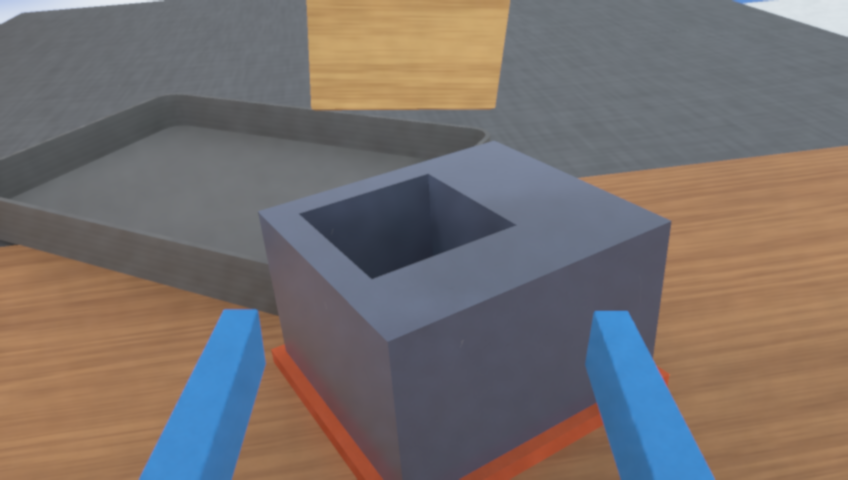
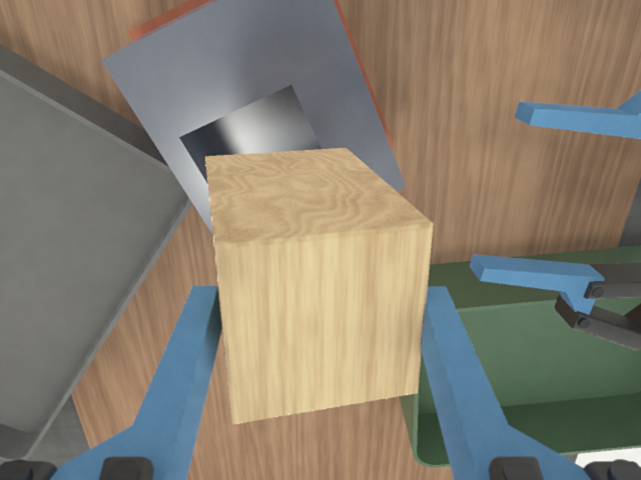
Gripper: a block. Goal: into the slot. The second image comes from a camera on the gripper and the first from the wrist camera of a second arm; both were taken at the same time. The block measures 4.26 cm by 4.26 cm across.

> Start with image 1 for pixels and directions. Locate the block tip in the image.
(395, 71)
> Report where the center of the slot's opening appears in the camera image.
(403, 219)
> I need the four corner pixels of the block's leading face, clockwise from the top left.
(313, 39), (460, 40), (490, 109), (315, 110)
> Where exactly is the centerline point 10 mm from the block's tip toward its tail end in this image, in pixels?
(396, 33)
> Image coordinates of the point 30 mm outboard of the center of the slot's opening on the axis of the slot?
(395, 122)
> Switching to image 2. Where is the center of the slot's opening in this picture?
(263, 165)
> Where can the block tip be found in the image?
(279, 217)
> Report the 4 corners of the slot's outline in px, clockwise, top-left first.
(178, 137), (291, 84), (341, 191), (238, 235)
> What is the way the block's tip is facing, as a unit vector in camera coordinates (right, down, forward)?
[-0.23, -0.40, 0.89]
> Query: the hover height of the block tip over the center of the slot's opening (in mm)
46 mm
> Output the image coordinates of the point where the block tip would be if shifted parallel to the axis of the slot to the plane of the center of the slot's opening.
(281, 164)
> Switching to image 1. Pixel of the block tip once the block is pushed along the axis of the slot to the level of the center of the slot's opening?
(408, 230)
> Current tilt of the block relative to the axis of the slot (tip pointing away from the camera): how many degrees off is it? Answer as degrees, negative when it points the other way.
10
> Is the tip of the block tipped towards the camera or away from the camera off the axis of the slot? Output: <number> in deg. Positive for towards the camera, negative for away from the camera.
-10
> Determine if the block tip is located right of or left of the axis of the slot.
Right
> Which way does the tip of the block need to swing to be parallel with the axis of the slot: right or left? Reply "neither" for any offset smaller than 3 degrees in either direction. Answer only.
Right
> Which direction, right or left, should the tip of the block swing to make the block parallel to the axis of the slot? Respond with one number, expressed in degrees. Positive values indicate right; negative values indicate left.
6
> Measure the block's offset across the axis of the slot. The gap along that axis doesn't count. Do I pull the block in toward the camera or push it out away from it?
Push it out away from the camera, 7 mm.
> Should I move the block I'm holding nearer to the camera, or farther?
I should move it farther.
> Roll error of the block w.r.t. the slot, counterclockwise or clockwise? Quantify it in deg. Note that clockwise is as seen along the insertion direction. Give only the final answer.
Clockwise, 24 degrees
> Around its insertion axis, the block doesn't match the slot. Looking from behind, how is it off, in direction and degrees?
Clockwise by 24°
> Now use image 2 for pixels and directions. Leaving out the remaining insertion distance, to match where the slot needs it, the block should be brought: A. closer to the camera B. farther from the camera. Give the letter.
B
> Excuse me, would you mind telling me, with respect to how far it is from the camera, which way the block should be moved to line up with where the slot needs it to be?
Farther from the camera
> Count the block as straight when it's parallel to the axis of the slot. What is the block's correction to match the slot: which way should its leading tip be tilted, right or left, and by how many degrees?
Right, 9 degrees
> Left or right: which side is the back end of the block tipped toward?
Right
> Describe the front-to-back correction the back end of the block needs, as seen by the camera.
Leaning away from the camera
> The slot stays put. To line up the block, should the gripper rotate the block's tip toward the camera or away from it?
Rotate the tip 7° toward the camera.
